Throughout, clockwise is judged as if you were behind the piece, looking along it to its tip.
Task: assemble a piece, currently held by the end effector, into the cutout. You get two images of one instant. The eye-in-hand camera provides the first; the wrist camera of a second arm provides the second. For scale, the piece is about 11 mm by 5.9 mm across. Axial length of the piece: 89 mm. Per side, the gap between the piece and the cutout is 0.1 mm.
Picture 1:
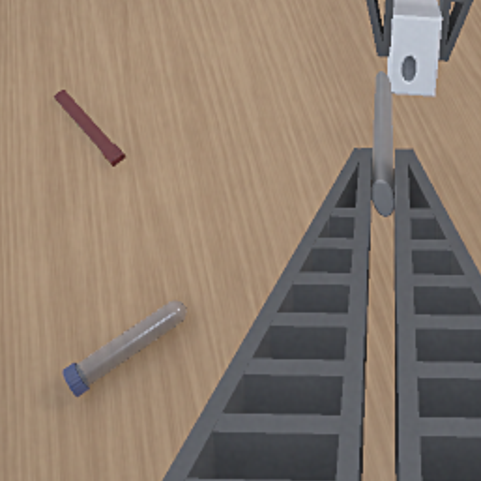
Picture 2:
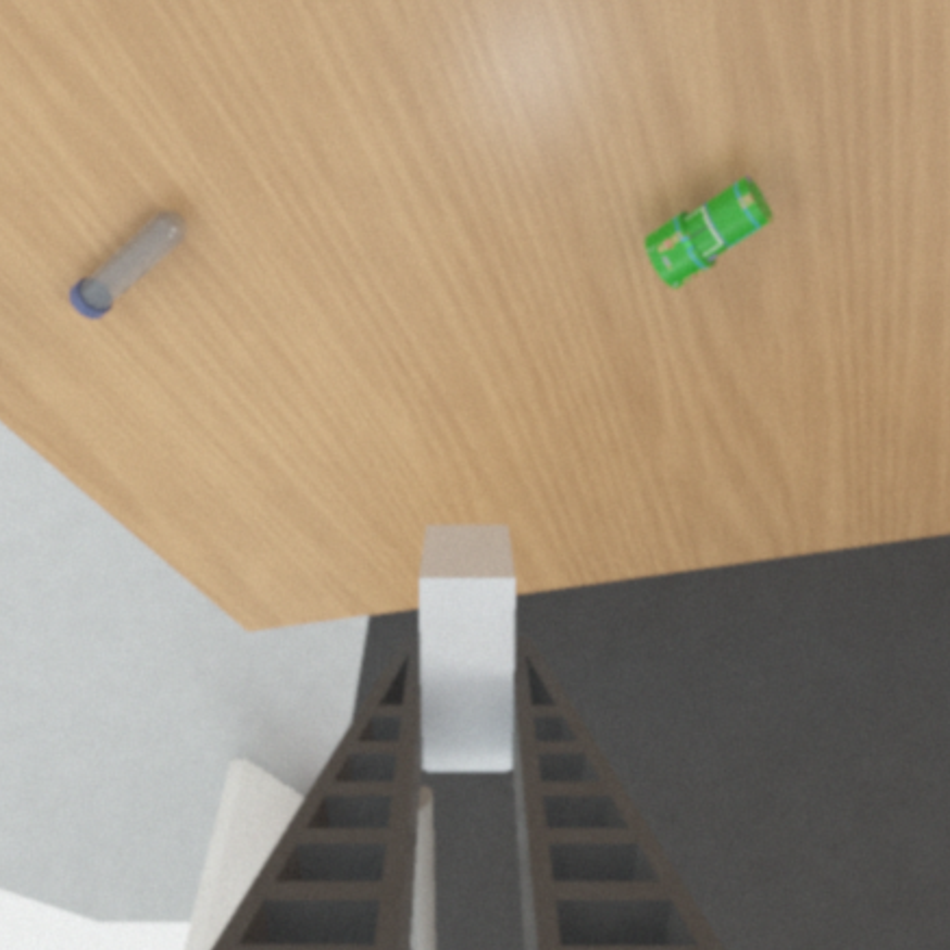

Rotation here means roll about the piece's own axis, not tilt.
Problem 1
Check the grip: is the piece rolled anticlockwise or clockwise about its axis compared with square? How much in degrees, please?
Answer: 12.1 deg anticlockwise

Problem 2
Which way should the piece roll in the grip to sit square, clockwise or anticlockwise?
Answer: Clockwise

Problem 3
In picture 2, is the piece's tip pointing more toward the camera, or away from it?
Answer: Toward
